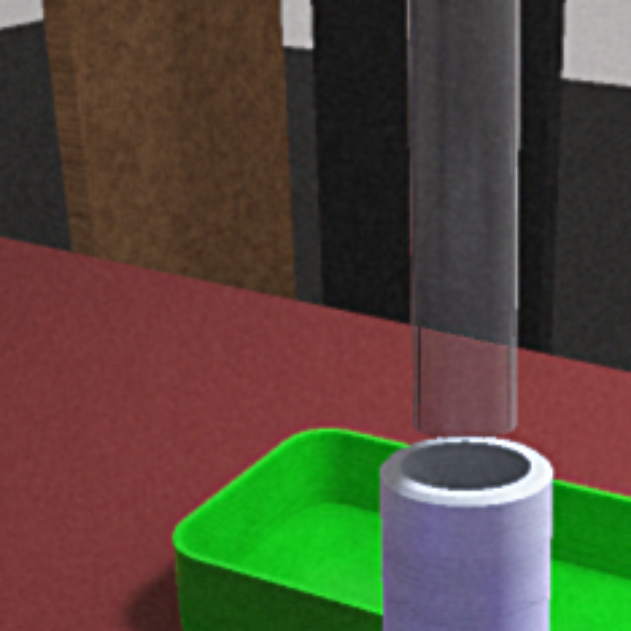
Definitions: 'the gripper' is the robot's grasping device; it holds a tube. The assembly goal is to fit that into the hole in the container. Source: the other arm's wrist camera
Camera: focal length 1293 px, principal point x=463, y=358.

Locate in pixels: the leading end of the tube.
x=464, y=424
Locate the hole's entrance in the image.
x=466, y=465
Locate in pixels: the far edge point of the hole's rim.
x=466, y=441
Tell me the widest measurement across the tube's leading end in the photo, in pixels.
103 px
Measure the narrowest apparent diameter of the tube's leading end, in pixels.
31 px
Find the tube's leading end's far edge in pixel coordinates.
x=464, y=409
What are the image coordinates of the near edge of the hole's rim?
x=466, y=491
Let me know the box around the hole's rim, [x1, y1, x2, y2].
[400, 441, 531, 490]
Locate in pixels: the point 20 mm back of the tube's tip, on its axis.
x=463, y=110
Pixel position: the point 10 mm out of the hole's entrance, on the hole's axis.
x=466, y=314
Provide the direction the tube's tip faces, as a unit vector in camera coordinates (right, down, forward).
[0.00, 0.97, 0.25]
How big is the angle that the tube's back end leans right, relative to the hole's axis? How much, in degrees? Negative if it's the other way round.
0
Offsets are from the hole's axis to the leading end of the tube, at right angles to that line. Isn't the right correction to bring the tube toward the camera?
Yes
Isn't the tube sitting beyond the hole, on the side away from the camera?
Yes
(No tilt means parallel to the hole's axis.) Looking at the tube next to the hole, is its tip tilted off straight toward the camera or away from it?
Its tip is tilted off toward the camera.
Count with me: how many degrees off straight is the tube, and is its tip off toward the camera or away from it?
3 degrees, toward the camera.
